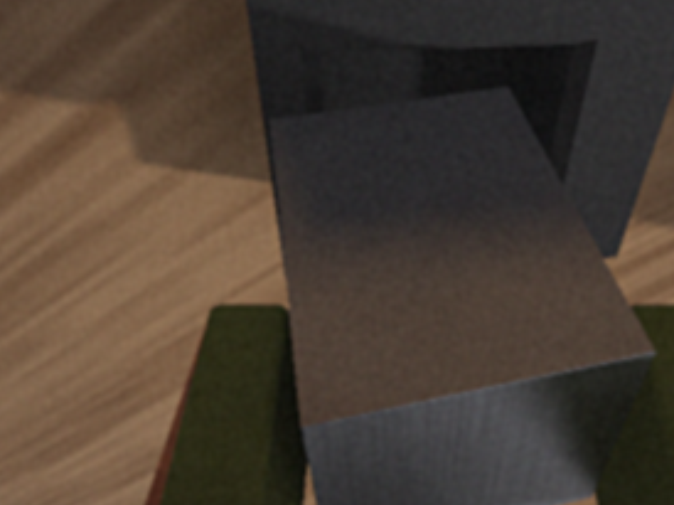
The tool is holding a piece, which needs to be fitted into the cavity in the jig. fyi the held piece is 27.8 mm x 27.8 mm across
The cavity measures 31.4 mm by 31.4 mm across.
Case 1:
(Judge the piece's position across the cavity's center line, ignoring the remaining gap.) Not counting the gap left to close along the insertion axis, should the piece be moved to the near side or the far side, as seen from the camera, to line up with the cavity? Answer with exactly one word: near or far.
far
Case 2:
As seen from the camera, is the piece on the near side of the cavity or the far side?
near
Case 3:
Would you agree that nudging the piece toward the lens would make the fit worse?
Yes
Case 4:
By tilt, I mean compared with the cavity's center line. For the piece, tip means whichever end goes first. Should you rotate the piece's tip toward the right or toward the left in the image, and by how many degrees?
Toward the right, 8°
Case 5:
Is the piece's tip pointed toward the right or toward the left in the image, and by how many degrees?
Toward the left, 8°
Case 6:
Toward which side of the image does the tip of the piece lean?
Left
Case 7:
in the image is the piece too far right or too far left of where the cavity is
too far left
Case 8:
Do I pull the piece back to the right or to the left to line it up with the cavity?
right
